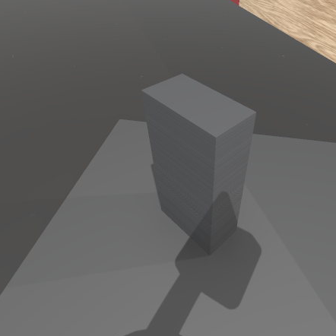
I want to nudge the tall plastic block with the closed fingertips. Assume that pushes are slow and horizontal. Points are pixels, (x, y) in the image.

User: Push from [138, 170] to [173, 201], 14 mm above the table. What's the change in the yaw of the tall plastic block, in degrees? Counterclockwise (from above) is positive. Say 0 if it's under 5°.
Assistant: 23
